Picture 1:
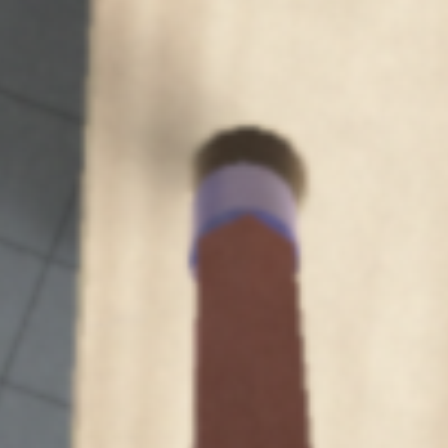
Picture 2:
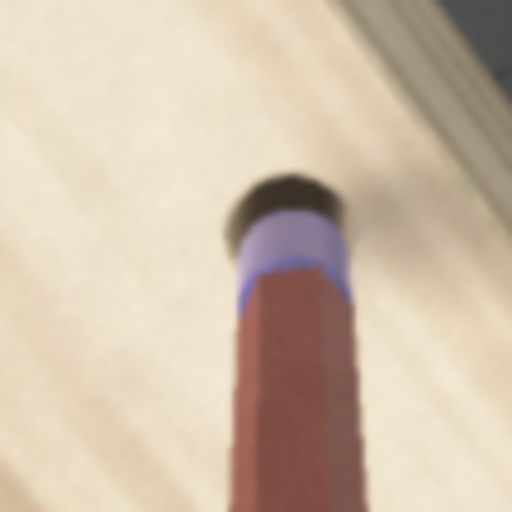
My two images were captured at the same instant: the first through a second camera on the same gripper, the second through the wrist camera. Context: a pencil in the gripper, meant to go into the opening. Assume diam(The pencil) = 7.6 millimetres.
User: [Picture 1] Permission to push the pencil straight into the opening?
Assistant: Yes. It's lined up and straight, so push it straight in.
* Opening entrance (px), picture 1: (247,182)
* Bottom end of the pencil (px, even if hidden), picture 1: (243,210)
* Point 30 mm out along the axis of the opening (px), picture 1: (249,342)
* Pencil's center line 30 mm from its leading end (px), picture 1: (248,381)
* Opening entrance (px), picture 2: (290,234)
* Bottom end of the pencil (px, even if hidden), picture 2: (294,259)
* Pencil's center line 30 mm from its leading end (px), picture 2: (297,438)
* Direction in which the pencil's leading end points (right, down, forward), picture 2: [0.02, -0.48, 0.87]
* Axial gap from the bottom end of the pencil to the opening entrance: 5.9 mm
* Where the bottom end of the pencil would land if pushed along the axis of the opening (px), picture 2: (293,231)
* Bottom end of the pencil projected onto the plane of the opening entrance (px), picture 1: (242,183)
